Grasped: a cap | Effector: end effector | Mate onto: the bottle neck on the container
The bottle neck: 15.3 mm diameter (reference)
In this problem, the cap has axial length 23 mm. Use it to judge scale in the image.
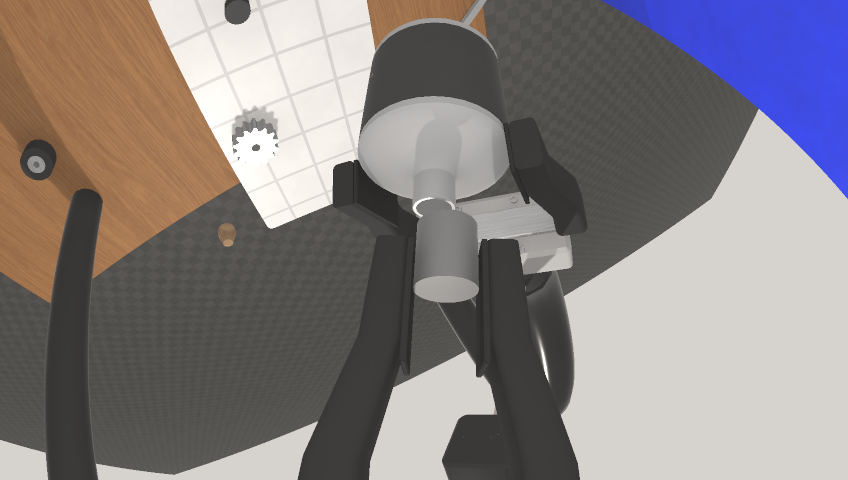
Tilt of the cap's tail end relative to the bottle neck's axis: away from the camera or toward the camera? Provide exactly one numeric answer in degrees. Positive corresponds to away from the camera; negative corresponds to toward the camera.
-4
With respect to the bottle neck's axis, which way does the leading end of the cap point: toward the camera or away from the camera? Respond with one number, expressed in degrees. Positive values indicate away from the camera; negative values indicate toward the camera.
4
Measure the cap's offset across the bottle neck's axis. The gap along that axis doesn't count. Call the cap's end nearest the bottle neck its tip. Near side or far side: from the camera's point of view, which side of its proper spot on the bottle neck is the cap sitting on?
Near side
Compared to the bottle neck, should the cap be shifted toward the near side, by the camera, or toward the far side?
Toward the far side, 5.0 mm.
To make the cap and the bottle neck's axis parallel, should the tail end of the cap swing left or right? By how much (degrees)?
1° right
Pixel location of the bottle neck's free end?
(434, 208)
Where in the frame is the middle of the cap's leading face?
(447, 226)
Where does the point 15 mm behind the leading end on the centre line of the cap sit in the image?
(446, 267)
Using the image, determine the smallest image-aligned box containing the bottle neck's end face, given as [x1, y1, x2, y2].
[412, 196, 455, 219]
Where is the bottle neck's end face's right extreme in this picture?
(455, 208)
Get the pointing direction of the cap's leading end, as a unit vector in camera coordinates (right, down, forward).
[0.05, -0.86, 0.52]
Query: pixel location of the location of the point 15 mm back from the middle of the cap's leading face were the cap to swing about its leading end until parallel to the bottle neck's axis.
(447, 268)
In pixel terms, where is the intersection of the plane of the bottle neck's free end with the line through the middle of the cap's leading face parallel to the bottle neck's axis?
(447, 201)
